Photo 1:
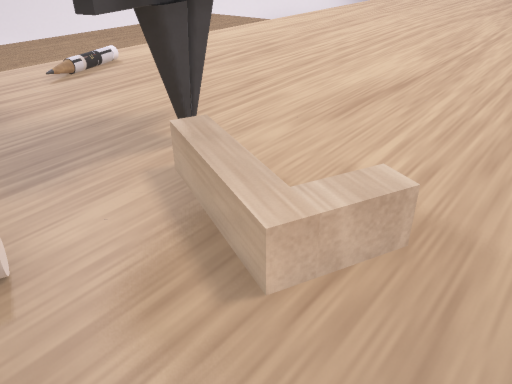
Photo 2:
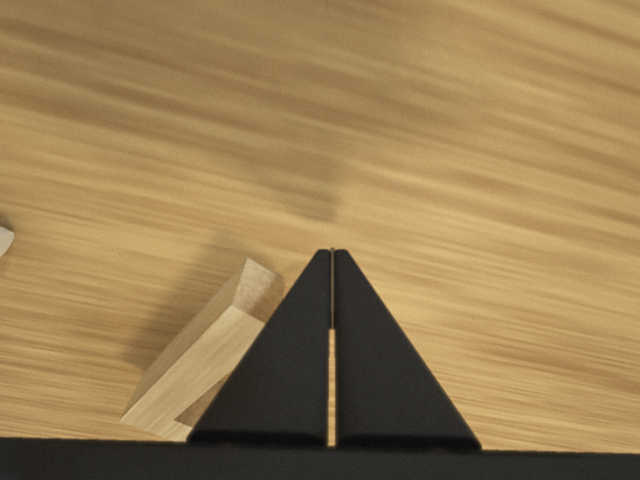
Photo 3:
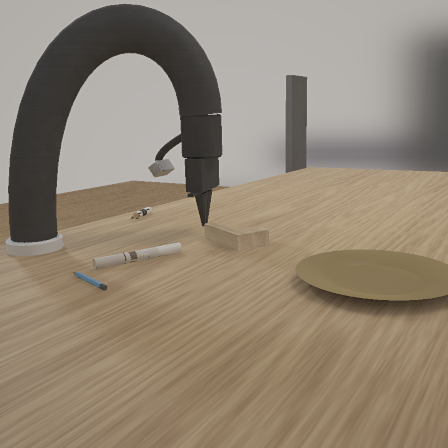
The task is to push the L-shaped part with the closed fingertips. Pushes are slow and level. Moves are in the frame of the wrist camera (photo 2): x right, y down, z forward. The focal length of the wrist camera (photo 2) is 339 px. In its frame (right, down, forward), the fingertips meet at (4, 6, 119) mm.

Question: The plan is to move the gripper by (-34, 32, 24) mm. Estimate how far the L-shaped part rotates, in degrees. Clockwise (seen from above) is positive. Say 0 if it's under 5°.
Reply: 0
